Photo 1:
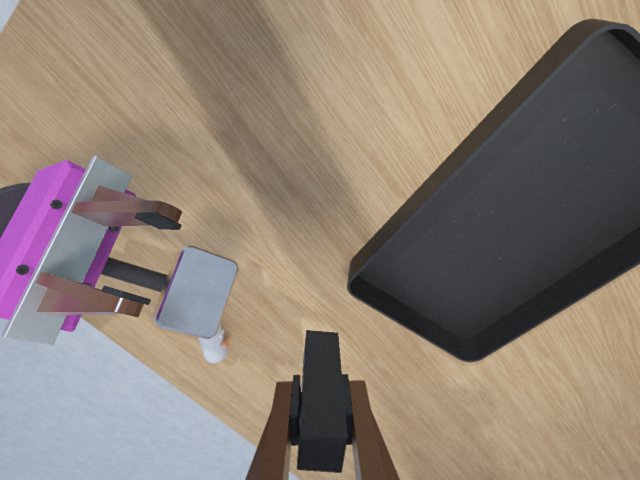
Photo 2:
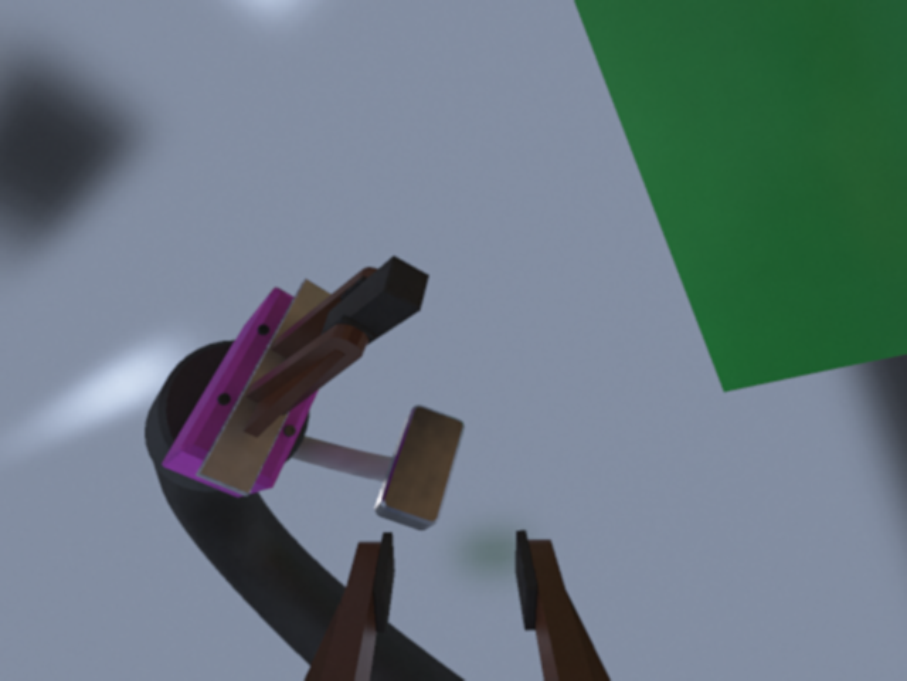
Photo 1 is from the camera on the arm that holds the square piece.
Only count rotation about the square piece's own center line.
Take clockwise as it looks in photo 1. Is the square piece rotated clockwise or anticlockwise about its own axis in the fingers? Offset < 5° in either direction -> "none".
Clockwise
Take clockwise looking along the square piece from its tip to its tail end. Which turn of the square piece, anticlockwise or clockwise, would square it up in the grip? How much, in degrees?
Clockwise, 6°
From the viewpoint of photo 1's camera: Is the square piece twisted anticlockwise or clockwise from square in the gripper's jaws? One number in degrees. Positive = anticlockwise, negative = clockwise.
-6
